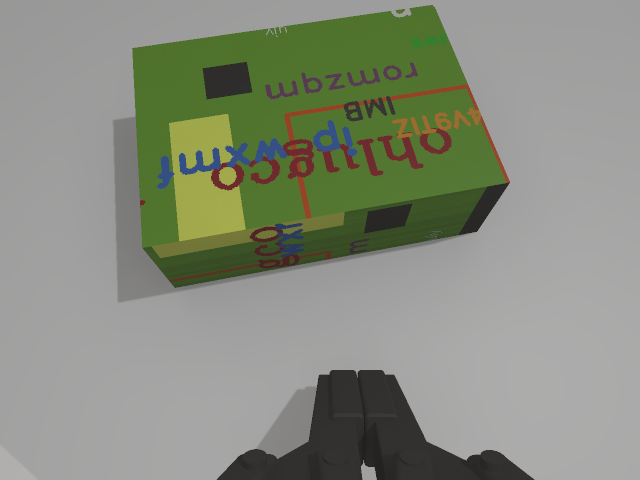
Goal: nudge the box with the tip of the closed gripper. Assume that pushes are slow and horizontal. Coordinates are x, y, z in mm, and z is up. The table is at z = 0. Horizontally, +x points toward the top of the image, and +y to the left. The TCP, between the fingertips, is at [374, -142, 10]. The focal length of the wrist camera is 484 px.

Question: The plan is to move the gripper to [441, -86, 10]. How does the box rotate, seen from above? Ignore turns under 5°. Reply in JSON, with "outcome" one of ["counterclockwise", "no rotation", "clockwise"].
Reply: {"outcome": "clockwise"}

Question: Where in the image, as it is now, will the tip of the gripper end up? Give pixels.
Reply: [182, 185]
